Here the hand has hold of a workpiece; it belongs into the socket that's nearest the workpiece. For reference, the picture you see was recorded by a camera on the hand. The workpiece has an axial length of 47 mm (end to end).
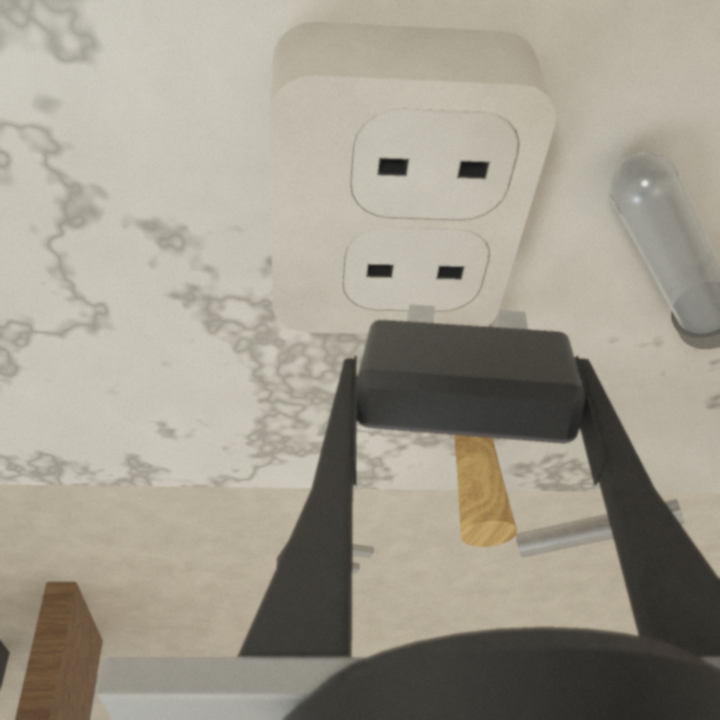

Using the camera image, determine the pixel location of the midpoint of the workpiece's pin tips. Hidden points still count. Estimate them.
(466, 314)
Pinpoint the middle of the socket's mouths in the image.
(433, 168)
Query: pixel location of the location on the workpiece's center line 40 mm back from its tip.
(467, 395)
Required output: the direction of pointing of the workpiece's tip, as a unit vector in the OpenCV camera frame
[0.12, -0.46, 0.88]
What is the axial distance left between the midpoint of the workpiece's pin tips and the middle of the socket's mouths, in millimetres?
43.4 mm
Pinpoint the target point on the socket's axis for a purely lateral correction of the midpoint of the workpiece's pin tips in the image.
(452, 281)
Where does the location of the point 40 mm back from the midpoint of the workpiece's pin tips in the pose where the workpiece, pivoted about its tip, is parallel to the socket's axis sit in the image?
(490, 451)
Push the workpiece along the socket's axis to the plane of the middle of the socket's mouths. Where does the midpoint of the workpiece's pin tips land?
(446, 202)
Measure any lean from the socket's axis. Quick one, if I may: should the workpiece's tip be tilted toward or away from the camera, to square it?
Toward
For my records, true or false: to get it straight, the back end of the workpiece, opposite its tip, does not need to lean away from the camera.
False
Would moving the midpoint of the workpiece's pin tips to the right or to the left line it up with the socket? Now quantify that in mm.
Left, 2.0 mm
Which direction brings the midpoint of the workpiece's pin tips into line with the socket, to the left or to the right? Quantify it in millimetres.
Left, 2.0 mm
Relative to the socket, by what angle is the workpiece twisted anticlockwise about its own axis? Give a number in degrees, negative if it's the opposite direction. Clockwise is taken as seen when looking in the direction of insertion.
4
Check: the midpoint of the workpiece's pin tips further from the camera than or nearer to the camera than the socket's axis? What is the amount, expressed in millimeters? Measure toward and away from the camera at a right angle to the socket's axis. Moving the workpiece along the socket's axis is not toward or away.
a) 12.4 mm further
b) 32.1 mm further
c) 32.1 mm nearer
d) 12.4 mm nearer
a
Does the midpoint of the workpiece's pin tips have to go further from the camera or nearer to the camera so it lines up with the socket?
Nearer
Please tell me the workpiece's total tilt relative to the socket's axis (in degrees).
24°
